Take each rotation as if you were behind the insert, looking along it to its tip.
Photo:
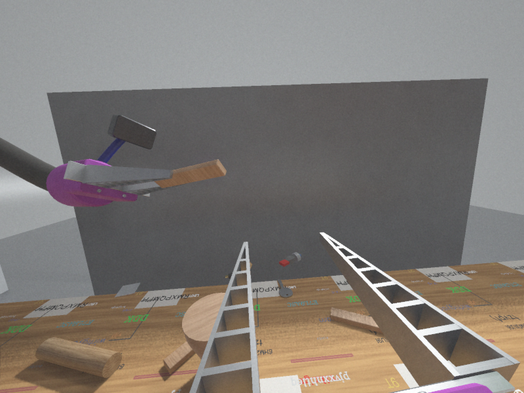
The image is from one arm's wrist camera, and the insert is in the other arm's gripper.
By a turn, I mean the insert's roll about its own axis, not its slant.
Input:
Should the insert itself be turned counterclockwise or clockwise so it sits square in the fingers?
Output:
Clockwise
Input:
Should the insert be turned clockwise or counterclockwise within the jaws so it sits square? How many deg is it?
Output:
25° clockwise
